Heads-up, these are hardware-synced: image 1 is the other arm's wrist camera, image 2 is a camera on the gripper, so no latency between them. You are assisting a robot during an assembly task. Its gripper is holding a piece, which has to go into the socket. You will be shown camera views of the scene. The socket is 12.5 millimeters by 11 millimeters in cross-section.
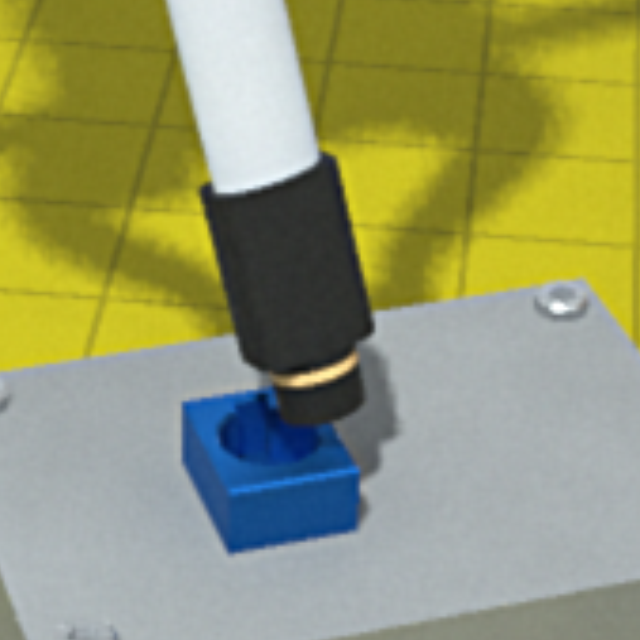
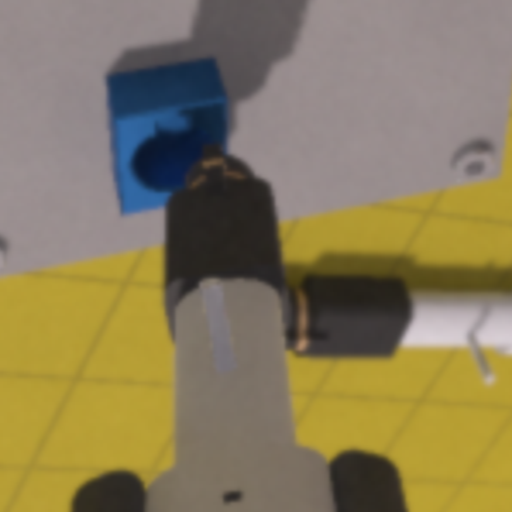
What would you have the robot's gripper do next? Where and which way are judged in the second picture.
Tilt the piece's rear end 7 deg right and 18 deg away from the camera, pivoting on its tip. Turn it 7 deg clockwise, as seen from its rear end. Move the piece 4.9 mm left and 3.1 mm towards the camera. Then slide it straight in.
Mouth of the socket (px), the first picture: (269, 433)
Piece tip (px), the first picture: (323, 408)
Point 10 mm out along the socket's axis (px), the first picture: (271, 355)
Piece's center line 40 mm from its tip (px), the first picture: (234, 38)
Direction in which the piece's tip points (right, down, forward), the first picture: [0.23, 0.82, 0.52]
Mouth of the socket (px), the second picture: (174, 159)
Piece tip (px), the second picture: (220, 185)
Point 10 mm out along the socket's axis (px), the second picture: (189, 217)
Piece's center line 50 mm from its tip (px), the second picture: (236, 466)
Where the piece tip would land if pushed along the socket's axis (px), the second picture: (214, 164)
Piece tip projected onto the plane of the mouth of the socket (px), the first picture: (322, 437)
